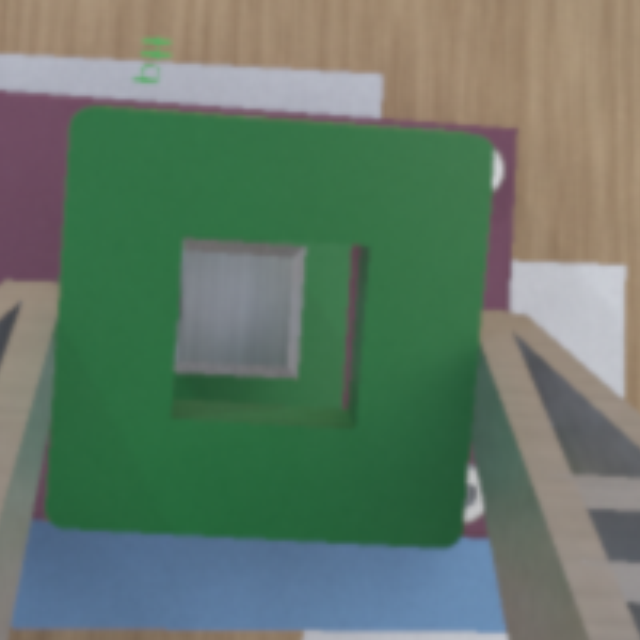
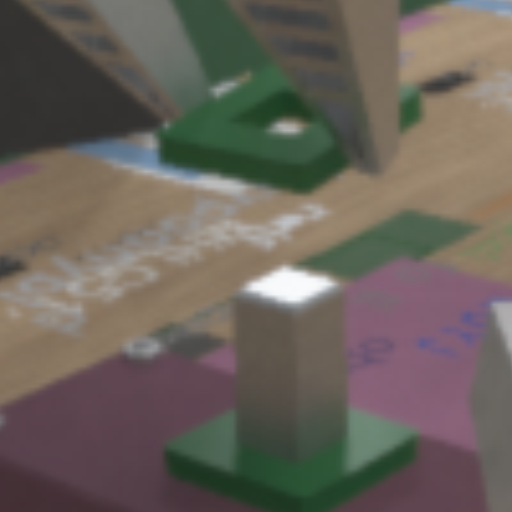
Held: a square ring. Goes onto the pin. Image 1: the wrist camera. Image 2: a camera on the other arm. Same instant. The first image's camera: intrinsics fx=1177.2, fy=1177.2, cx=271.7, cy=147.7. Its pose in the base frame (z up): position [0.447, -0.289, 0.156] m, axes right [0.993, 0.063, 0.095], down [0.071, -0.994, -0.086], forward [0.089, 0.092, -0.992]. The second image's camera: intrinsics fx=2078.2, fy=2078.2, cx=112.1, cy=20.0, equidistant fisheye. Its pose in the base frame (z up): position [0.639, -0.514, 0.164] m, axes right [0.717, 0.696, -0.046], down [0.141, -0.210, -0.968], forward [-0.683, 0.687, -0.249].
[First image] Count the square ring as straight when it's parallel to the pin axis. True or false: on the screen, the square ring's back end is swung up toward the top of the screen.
False
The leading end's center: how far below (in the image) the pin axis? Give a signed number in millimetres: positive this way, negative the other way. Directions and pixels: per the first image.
-0.5
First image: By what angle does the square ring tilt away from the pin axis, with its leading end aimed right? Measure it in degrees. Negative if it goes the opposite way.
2
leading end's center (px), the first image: [266, 317]
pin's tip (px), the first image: [236, 308]
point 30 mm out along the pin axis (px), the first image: [267, 331]
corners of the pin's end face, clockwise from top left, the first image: [186, 251], [294, 257], [287, 366], [178, 360]
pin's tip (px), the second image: [289, 285]
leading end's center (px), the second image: [292, 141]
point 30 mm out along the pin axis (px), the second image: [285, 91]
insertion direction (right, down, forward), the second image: [0.05, 0.97, 0.25]
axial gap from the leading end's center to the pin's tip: 22.5 mm
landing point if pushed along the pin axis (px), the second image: [295, 285]
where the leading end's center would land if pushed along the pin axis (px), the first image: [244, 303]
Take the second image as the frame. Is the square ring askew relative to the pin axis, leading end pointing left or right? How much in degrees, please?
right, 7°
